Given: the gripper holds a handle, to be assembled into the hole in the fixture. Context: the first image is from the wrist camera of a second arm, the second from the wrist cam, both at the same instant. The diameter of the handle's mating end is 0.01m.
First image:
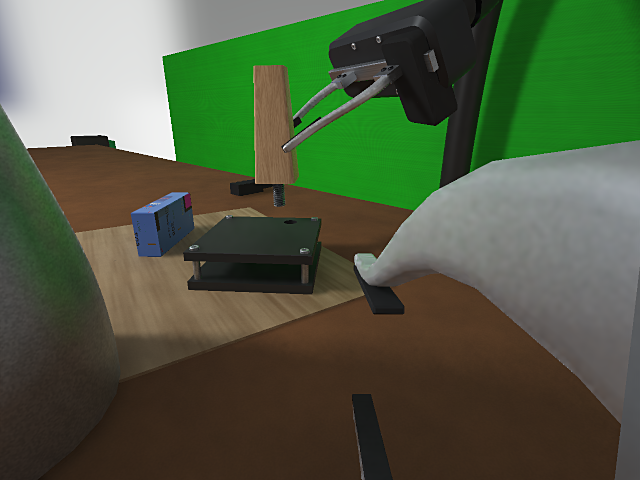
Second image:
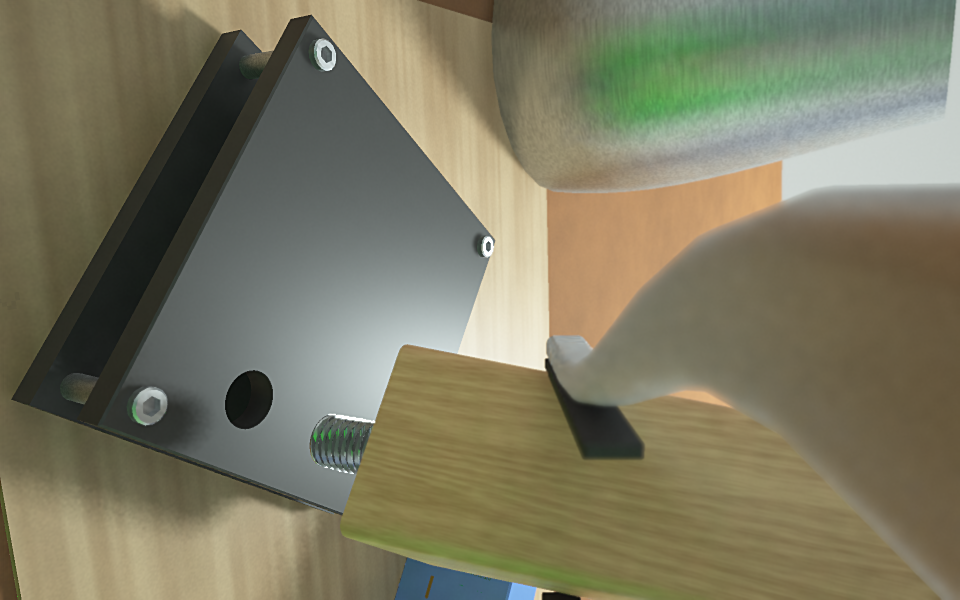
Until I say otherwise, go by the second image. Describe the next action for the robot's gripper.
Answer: Shift the handle 4.0 mm up in the image and 8.6 mm closer to the camera. Then guide it straight in.
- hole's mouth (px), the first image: x=290, y=222
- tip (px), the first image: x=279, y=205
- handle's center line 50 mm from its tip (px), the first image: x=275, y=143
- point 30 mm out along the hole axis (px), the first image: x=289, y=186
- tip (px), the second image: x=327, y=440
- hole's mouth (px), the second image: x=249, y=399
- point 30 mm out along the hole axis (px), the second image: x=371, y=426
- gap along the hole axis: 13.6 mm
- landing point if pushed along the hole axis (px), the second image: x=277, y=427
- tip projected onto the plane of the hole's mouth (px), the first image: x=280, y=220

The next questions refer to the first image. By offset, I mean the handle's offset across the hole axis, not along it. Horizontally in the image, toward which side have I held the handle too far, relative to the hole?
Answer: The left.

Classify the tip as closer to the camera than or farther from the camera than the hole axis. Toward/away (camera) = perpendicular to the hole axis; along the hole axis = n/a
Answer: farther
